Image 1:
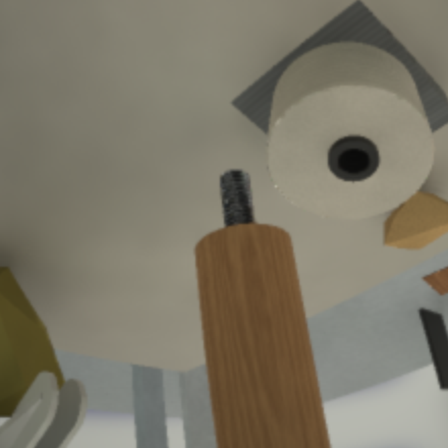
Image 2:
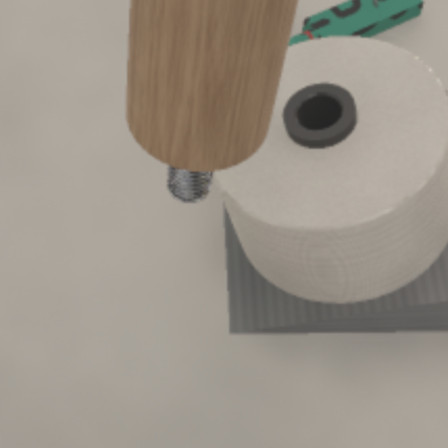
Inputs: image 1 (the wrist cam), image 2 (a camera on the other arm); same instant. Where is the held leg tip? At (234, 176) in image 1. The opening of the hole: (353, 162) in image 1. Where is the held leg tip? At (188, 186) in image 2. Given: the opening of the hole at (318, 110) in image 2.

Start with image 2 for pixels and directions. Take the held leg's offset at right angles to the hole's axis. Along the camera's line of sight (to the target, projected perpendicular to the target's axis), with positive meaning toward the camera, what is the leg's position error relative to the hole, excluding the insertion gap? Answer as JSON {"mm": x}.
{"mm": 16}
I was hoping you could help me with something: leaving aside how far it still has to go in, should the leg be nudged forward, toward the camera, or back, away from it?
back
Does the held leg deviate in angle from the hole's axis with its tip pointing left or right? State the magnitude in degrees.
19 deg left
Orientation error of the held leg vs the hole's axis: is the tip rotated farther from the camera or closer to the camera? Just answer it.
Farther
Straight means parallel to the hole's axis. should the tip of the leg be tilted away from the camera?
no
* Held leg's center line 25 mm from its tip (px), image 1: (245, 264)
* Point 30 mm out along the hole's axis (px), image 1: (361, 241)
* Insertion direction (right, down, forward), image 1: [0.03, -0.68, 0.73]
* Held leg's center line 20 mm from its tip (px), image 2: (198, 114)
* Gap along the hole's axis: 11 mm
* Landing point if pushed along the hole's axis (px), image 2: (204, 220)
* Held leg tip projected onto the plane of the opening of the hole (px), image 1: (239, 150)
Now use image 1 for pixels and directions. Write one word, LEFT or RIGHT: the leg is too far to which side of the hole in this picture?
LEFT
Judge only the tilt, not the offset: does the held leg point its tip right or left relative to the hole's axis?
Left
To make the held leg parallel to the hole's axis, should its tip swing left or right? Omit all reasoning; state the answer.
Right
